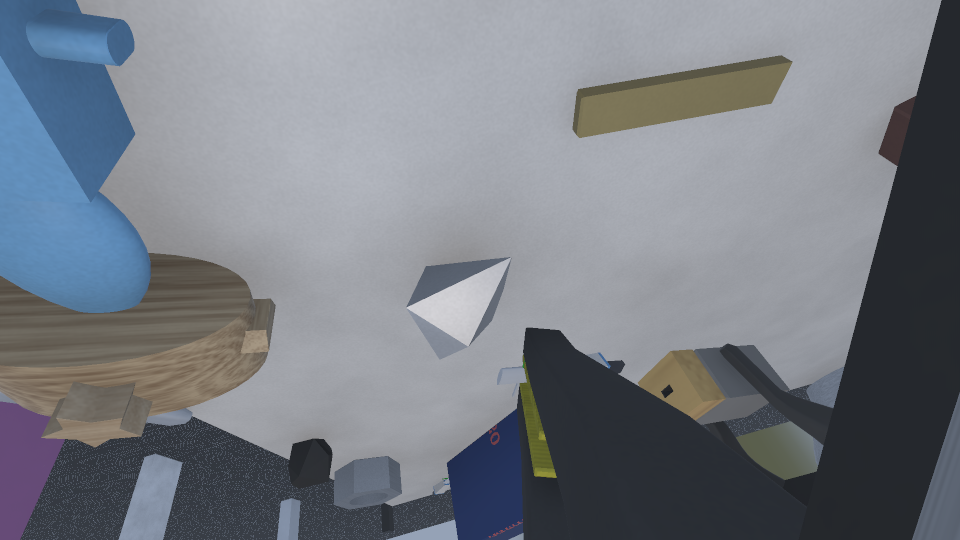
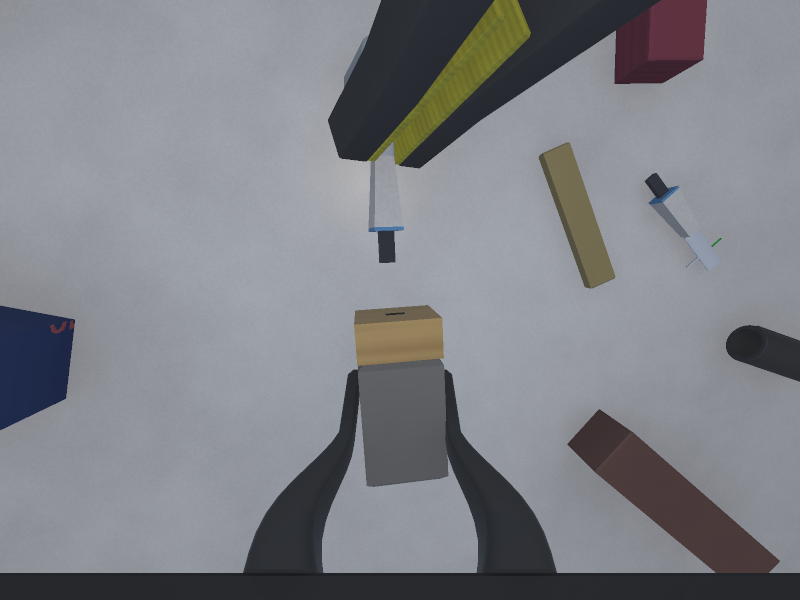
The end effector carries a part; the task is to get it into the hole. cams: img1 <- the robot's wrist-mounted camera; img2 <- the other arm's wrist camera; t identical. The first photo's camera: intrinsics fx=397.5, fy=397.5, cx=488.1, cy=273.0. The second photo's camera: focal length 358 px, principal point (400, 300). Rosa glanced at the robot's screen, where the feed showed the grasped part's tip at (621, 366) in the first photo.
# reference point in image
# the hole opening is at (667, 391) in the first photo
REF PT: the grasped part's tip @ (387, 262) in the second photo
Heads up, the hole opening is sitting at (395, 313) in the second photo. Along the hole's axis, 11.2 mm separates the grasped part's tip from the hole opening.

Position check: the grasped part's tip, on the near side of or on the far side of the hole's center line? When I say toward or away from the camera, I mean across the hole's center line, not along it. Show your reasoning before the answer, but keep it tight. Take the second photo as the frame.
The second photo: tip at (387, 262), hole at (395, 313)
The first photo: tip at (621, 366), hole at (667, 391)
Let g be the gap along the axis, d the offset away from the second photo's camera, and s the offset to the right in the second photo
s ≈ -1.1 mm
In the second photo it looks 12.8 mm out along the axis: 0.98 g + 0.19 d = 12.8
In the first photo it looks -8.6 mm across the axis (down is positive): -0.95 d - 0.33 s = -8.6
Solving: g = 11.2 mm, d = 9.4 mm
=> far side
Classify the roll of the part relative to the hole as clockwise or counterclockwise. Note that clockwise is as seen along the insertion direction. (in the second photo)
counterclockwise
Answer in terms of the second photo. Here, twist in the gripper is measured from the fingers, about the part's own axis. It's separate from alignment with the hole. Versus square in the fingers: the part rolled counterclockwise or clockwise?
clockwise
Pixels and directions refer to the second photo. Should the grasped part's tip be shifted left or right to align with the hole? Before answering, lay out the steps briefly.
Tip at (387, 262), hole at (395, 313)
Gap along the axis ≈ 11.2 mm
Pushed straight in, it lands at (390, 306)
Its miss has a component of 4.4 px left
Scale that way ≈ 4.14 px/mm
Offset = 4.4 / 4.14 = 1.1 mm
=> right
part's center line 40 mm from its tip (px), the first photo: (501, 376)
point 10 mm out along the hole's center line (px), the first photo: (640, 394)
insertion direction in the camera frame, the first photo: [0.93, 0.02, 0.38]
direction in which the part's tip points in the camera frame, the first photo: [0.92, 0.03, 0.38]
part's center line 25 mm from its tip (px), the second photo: (382, 157)
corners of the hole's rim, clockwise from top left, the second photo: (386, 313), (403, 312), (404, 313), (386, 315)
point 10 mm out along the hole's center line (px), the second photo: (392, 270)
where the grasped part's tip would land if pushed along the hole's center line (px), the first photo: (650, 364)
